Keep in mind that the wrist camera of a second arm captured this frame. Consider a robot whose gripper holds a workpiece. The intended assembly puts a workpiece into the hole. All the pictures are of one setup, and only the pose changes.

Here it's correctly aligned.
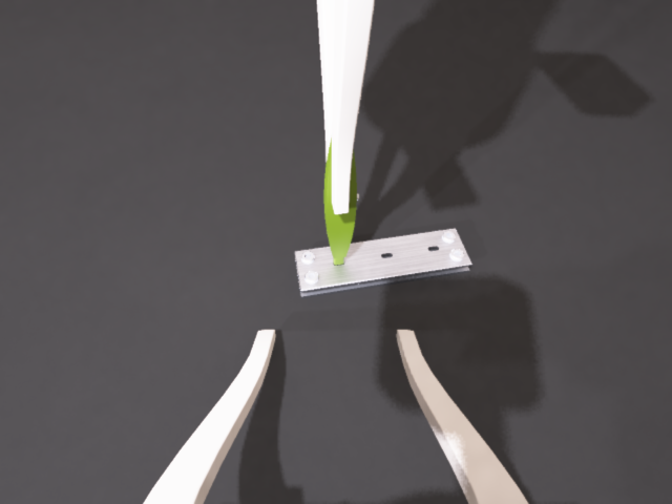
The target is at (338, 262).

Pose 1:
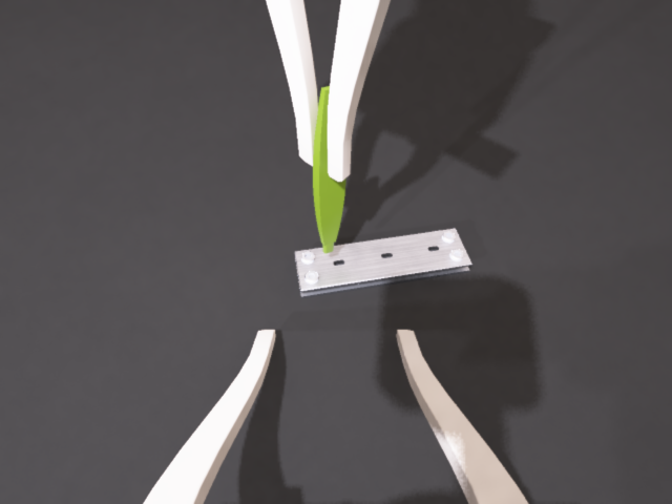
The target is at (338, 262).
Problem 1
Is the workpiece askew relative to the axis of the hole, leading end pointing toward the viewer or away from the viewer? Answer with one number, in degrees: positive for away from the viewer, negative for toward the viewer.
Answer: -10
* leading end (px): (328, 251)
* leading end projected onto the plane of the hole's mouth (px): (328, 263)

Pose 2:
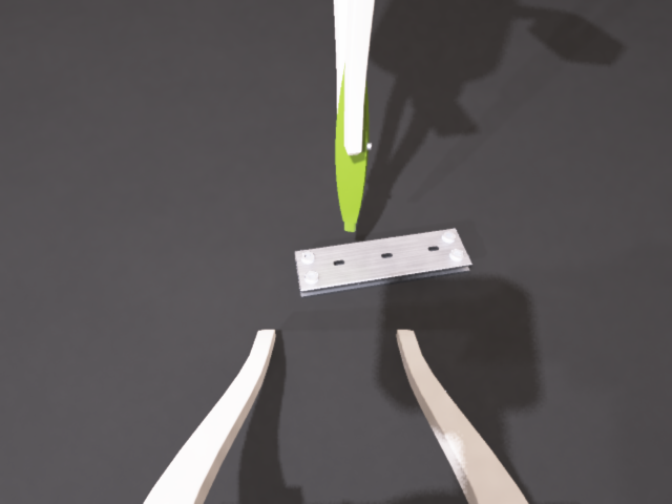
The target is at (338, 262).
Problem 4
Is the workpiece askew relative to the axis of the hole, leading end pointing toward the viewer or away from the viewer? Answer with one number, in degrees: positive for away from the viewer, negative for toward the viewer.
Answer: -10
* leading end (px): (350, 229)
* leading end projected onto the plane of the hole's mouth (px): (348, 250)

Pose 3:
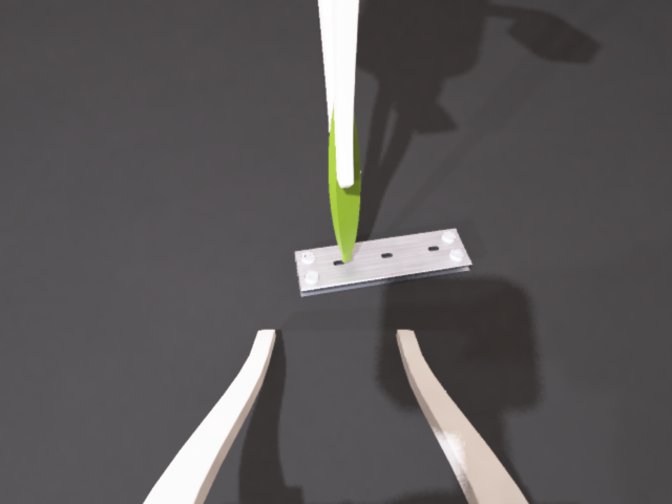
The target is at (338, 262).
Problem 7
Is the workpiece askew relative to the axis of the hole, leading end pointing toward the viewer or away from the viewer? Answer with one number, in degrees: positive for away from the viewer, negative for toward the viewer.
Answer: -16
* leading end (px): (346, 259)
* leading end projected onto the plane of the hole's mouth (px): (346, 264)

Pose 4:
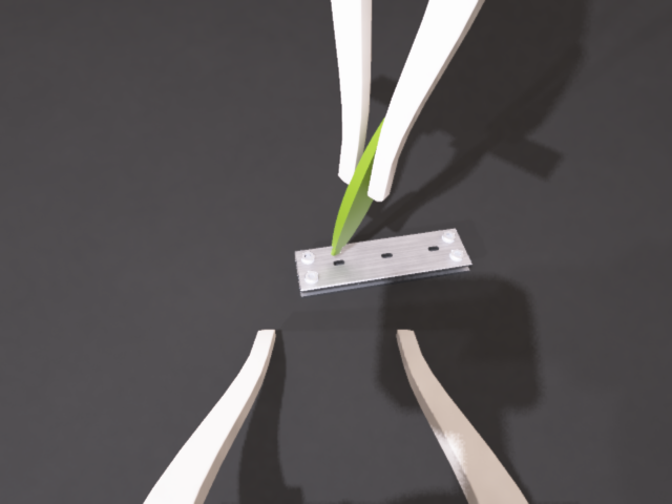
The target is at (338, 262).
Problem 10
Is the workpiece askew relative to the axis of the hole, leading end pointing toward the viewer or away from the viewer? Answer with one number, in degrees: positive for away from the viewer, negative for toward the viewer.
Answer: -2
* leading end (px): (335, 253)
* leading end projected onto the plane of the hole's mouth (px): (335, 258)

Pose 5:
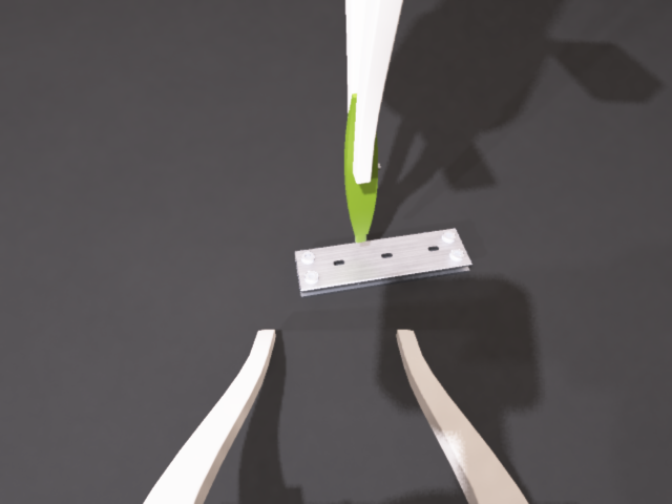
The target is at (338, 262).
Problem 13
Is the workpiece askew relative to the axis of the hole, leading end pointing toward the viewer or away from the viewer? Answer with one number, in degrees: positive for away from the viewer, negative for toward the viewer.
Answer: -1
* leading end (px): (360, 240)
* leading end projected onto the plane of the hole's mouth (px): (359, 253)

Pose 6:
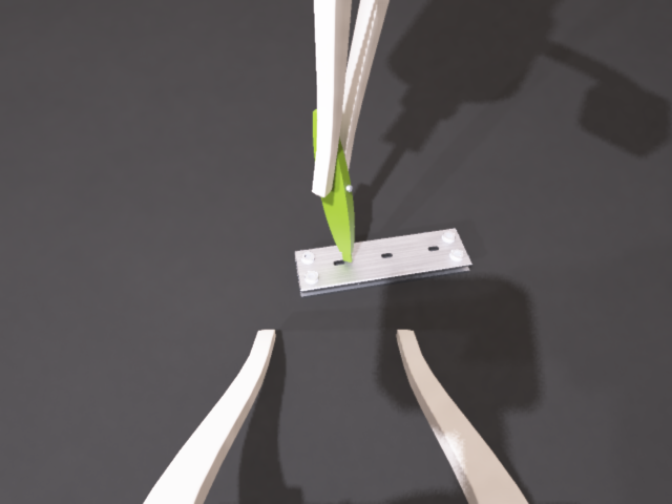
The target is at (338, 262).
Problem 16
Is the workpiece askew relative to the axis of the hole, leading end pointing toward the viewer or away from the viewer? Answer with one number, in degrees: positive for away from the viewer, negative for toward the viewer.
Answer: -9
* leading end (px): (347, 259)
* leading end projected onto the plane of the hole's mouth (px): (347, 261)

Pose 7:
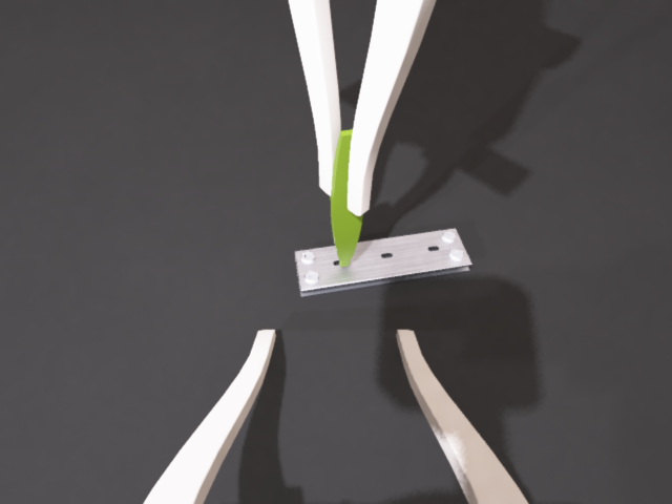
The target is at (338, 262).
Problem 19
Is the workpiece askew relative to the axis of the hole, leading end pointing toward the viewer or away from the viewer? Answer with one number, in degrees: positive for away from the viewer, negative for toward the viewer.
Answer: 0
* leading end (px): (344, 264)
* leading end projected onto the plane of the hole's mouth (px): (344, 267)
